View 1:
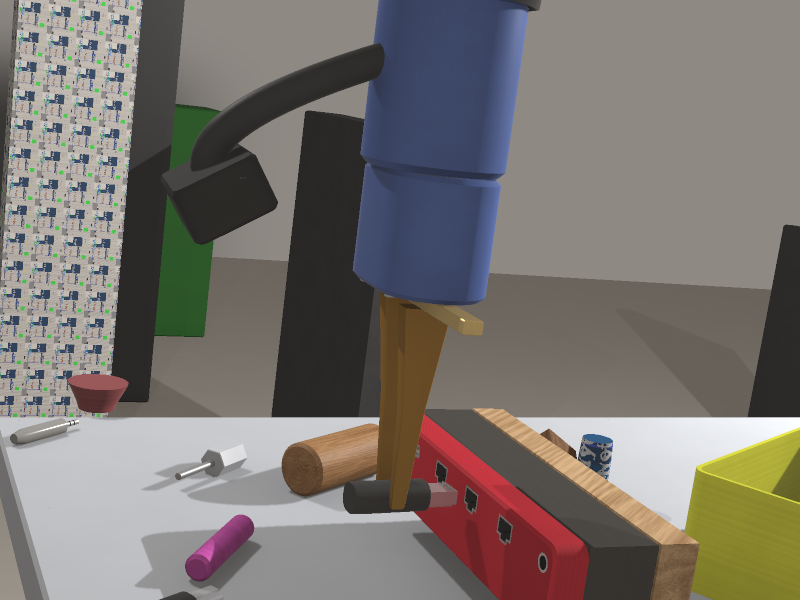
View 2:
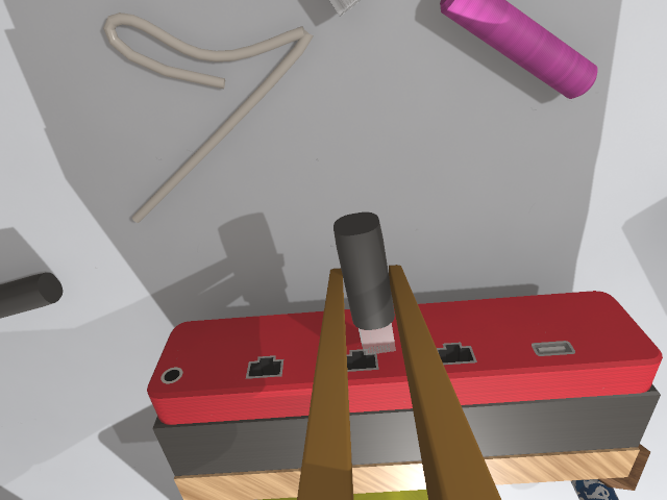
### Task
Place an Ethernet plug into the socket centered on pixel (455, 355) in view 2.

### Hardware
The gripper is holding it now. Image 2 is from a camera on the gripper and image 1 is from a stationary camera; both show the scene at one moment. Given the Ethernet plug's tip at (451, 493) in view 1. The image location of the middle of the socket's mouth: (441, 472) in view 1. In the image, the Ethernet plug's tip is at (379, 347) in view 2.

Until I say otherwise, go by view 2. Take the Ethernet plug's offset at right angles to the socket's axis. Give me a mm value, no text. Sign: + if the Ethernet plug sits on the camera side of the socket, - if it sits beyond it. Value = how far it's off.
4.8

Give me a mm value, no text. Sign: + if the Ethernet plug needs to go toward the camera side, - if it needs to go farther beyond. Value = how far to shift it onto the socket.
-4.8

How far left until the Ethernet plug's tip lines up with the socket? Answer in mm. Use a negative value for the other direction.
-27.8
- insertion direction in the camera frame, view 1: [0.93, 0.05, 0.38]
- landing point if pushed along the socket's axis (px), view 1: (464, 493)
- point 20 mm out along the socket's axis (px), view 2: (458, 314)
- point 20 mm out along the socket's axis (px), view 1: (403, 472)

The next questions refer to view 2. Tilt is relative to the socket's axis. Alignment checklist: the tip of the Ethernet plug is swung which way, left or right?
right
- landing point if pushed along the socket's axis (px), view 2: (379, 360)
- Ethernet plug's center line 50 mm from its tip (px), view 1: (355, 497)
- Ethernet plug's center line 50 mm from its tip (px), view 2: (357, 231)

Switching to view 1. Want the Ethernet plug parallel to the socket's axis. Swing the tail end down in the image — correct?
no

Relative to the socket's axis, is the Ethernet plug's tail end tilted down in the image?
yes

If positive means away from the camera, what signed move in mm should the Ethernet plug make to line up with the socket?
+26.3 mm

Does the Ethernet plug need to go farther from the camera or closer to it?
Farther from the camera, by 26.3 mm.
